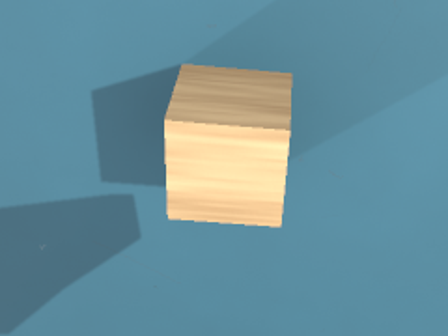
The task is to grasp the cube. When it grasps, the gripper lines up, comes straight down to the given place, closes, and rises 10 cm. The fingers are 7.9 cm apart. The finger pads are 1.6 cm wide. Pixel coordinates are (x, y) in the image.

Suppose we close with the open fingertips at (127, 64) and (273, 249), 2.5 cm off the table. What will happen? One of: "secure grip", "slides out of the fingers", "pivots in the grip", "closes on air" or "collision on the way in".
secure grip
